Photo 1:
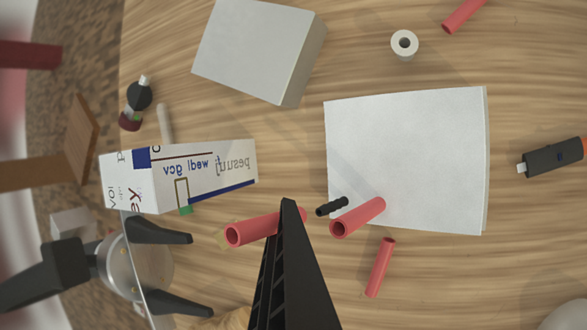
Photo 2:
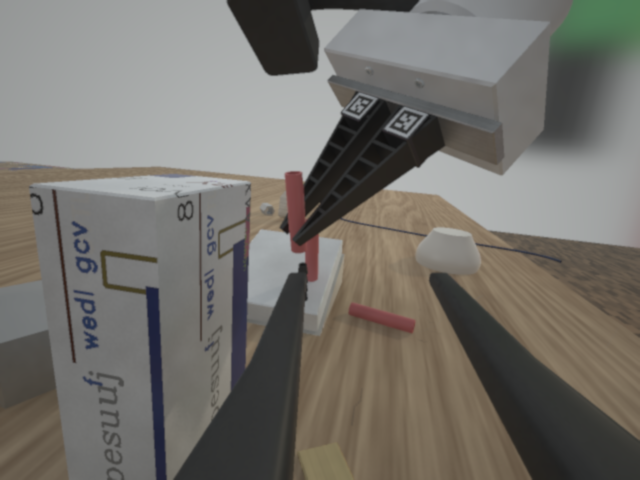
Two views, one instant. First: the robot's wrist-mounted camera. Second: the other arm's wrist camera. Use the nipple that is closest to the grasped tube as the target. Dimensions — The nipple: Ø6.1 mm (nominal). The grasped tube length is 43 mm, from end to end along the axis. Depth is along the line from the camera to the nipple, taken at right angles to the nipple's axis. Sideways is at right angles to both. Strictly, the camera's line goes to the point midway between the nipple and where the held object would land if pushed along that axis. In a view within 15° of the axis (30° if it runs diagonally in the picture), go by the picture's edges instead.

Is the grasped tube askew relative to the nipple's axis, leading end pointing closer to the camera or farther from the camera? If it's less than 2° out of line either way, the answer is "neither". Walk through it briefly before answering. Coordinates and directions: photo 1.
Leading end at (299,215)
30 mm back along its center line: (256,228)
If it were straight, that would be at (252,233)
The difference has a component of 4.9 px closer to the camera
At about 1.53 px/mm, that's 4.9 / 1.53 = 3.2 mm
Its rear end leans asin(3.2 / 30) = 6° that way, so its leading end points farther from the camera
Final answer: farther
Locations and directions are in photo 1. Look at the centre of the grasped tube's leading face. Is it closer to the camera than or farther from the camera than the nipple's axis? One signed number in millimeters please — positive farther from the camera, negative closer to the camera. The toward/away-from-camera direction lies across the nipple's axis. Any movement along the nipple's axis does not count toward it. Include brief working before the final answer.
Photo 1: leading end at (299,215), nipple at (319,212)
Photo 2: leading end at (299,250), nipple at (302,264)
Let g be the gap along the axis, d the offset away from photo 1's camera, and s the offset downward in photo 1
s ≈ -2.4 mm
In photo 1 it looks 9.1 mm out along the axis: 0.62 g + 0.78 d + 0.01 s = 9.1
In photo 2 it looks 8.0 mm out along the axis: 0.82 g - 0.56 d + 0.1 s = 8.0
Solving: g = 11.7 mm, d = 2.4 mm
Final answer: +2.4
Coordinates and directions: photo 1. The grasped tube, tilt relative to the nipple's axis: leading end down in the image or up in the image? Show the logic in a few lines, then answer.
Leading end at (299,215)
30 mm back along its center line: (256,228)
If it were straight, that would be at (252,233)
The difference has a component of 3.0 px up in the image
At about 2.5 px/mm, that's 3.0 / 2.5 = 1.2 mm
Its rear end leans asin(1.2 / 30) = 2° that way, so its leading end points down in the image
Final answer: down
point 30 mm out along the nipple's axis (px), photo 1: (278,229)
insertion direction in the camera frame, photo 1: [0.64, -0.11, 0.76]
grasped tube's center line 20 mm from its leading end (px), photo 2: (296,216)
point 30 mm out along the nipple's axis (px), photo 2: (302,218)
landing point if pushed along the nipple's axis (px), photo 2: (299,267)
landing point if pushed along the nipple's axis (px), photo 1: (313,209)
